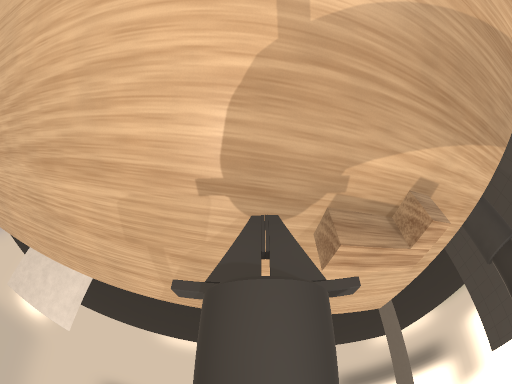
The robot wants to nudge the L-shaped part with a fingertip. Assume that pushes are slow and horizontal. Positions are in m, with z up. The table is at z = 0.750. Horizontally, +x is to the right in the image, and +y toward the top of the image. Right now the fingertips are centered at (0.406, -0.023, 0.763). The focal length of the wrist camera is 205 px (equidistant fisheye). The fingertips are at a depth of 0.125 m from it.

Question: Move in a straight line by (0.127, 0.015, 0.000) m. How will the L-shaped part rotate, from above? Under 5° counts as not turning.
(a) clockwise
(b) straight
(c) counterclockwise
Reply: a

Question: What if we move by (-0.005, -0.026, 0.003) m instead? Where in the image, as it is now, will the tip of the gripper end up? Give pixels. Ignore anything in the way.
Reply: (257, 249)

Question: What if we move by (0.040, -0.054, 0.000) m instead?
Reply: (310, 266)

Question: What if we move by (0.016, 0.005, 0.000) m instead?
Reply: (292, 213)
